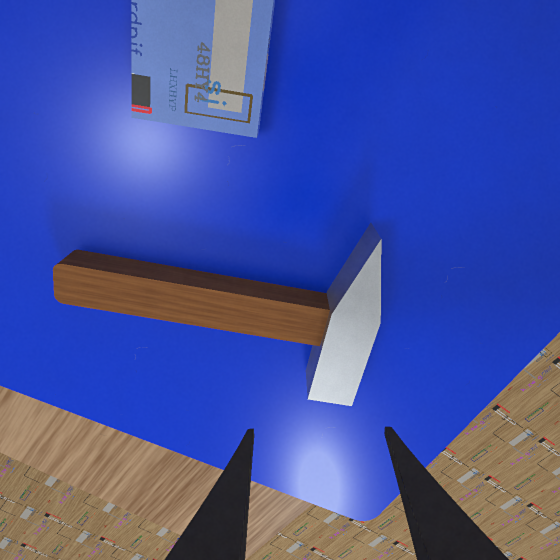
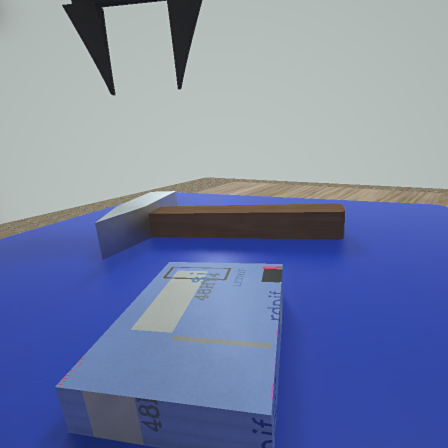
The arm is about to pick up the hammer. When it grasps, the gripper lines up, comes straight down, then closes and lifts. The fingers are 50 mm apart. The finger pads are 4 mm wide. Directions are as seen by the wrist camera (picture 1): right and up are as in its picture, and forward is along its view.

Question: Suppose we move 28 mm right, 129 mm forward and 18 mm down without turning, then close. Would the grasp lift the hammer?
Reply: No.

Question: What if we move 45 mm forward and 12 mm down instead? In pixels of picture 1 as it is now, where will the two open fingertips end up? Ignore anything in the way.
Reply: (259, 422) and (361, 420)

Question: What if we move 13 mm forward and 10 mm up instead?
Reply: (256, 397) and (377, 394)

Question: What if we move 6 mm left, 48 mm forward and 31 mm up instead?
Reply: (247, 335) and (347, 333)

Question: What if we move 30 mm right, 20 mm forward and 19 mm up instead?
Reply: (325, 370) and (441, 368)
